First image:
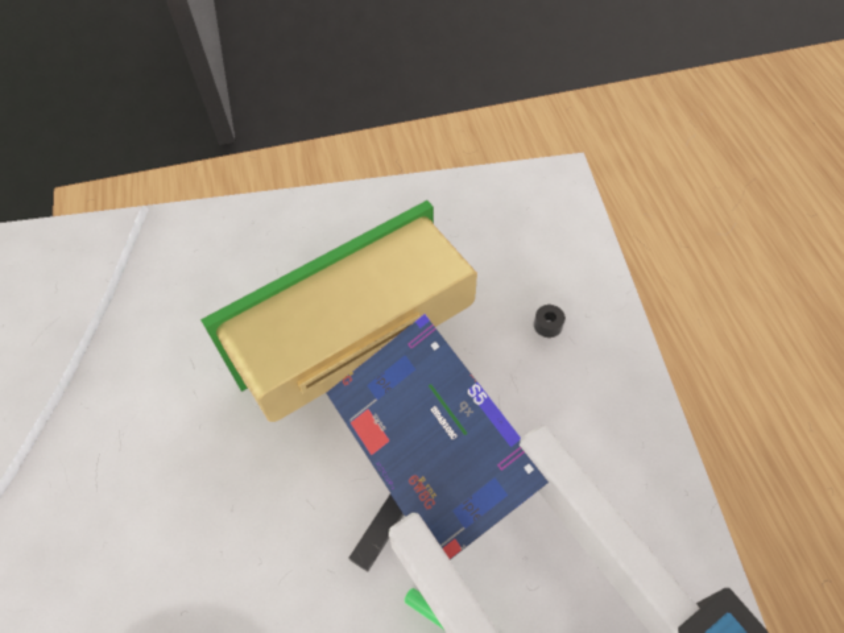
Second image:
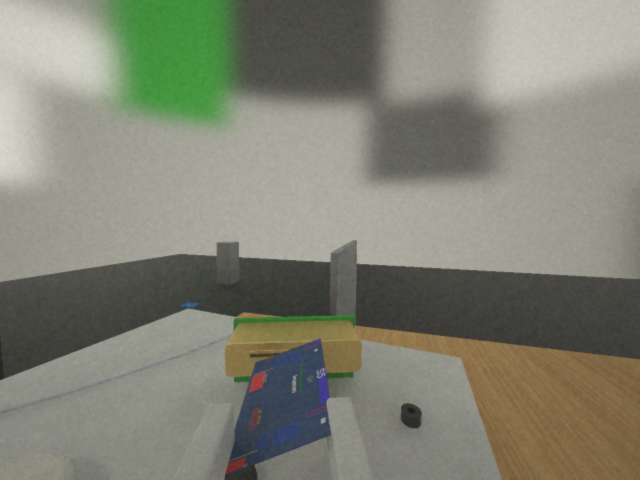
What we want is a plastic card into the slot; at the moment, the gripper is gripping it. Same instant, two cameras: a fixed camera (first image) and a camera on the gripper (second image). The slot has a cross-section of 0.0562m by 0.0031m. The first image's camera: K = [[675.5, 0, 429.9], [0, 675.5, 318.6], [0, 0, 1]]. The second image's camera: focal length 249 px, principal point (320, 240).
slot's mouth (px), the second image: (284, 354)
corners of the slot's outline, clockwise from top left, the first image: (305, 385), (416, 320), (416, 324), (306, 388)
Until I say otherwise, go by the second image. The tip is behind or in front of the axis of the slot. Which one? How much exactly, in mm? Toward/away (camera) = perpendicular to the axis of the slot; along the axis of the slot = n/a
in front, 7.0 mm
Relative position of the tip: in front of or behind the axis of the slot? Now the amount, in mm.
in front, 7.0 mm
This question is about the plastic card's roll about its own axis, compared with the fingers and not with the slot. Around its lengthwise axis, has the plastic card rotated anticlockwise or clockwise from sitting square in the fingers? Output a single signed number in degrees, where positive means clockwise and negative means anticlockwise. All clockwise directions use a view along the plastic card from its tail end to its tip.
-20
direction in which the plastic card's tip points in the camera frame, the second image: [-0.07, -0.10, 0.99]
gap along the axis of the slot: 6.4 mm
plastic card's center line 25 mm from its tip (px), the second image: (286, 370)
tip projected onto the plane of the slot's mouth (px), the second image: (288, 346)
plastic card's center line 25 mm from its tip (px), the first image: (407, 398)
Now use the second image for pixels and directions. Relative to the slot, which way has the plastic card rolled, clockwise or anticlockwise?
anticlockwise
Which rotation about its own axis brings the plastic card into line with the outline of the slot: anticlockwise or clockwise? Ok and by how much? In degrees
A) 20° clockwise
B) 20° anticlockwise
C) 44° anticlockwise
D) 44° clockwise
A
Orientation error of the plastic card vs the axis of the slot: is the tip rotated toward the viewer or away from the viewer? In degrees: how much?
toward, 1°
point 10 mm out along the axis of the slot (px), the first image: (374, 370)
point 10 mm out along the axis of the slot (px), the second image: (284, 361)
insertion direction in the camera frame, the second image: [-0.09, -0.08, 0.99]
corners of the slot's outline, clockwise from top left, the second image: (249, 354), (319, 351), (319, 355), (249, 357)
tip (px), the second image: (288, 350)
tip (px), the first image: (375, 353)
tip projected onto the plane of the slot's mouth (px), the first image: (367, 342)
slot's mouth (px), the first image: (362, 354)
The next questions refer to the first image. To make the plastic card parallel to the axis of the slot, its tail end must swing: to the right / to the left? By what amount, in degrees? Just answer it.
right, 1°
